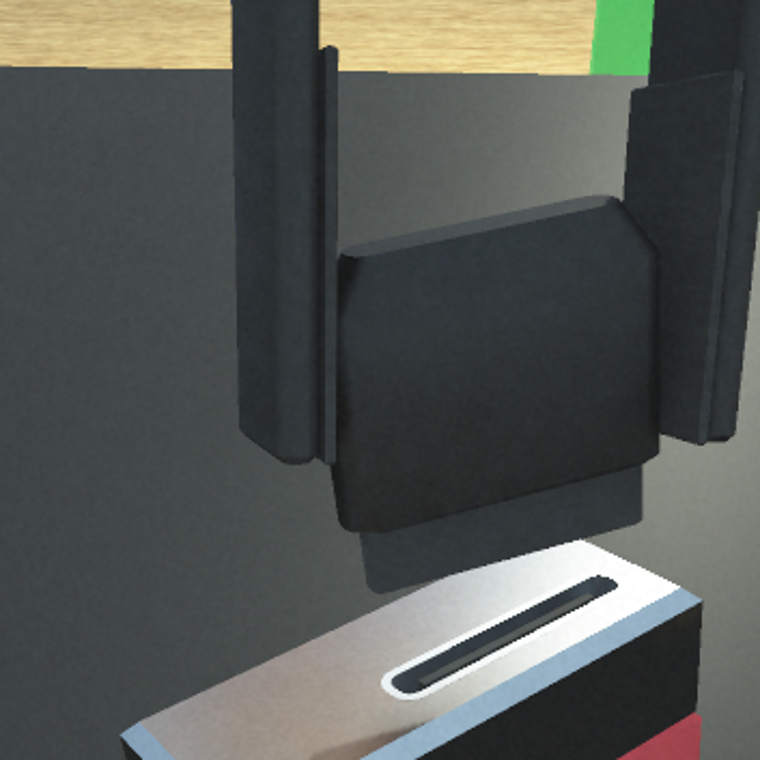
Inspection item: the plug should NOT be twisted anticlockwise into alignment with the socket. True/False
False
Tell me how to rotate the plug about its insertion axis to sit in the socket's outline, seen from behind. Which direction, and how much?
Counterclockwise, 17 degrees
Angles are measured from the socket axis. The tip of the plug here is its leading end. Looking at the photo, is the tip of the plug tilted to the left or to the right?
To the right.
